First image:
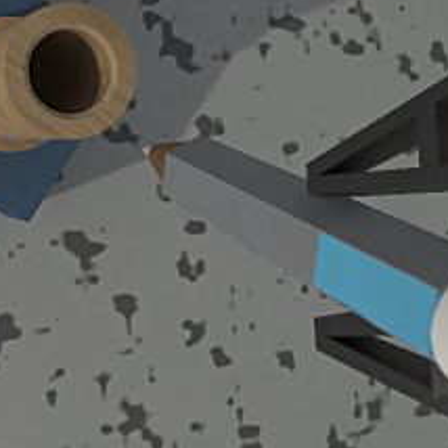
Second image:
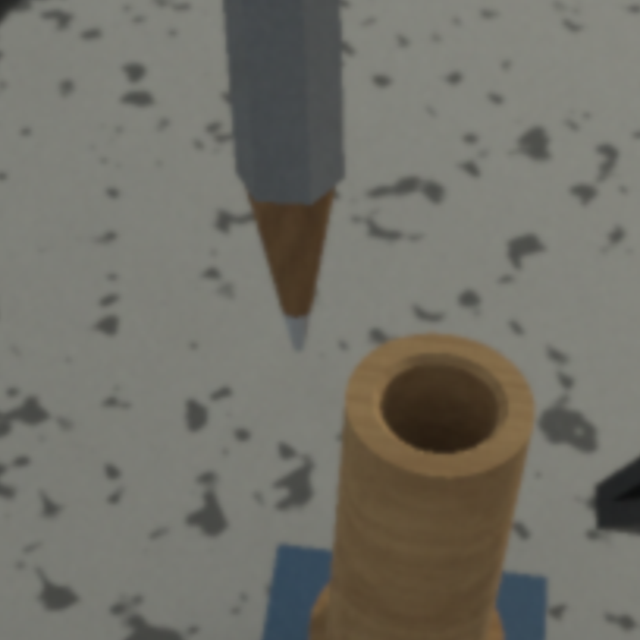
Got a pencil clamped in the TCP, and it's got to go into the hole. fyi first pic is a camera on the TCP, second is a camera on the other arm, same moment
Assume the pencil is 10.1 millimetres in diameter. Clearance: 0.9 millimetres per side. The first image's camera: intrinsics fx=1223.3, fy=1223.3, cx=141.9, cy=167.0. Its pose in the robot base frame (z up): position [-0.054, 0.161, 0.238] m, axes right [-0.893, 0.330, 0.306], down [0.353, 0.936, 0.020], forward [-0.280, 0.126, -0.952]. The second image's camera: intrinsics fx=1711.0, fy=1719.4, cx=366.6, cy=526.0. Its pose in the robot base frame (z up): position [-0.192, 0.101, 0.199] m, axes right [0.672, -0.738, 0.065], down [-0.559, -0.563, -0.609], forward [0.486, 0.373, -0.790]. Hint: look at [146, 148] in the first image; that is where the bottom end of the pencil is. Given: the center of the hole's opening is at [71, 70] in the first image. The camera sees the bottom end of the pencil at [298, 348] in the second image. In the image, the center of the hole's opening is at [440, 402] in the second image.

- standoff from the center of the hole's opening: 0.2 cm

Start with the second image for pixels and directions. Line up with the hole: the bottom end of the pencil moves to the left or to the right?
right
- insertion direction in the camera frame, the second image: [-0.06, 0.61, 0.79]

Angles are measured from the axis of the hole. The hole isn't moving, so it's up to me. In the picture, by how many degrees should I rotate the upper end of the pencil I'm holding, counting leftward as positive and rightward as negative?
-4.9°

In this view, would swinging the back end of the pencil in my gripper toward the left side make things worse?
Yes
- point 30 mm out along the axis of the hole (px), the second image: [475, 167]

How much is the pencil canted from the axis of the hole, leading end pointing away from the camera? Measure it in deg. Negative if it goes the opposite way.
-7.5
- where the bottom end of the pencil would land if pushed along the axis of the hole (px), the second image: [298, 360]
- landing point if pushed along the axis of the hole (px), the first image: [143, 148]

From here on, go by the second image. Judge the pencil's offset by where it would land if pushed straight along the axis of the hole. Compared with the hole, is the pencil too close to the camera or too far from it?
Too far
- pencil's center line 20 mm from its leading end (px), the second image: [290, 176]
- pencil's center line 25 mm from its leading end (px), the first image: [211, 182]

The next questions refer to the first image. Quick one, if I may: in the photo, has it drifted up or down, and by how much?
Down, 12 mm

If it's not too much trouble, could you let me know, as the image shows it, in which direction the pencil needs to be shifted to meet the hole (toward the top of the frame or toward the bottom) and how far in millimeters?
Toward the top of the frame, 12 mm
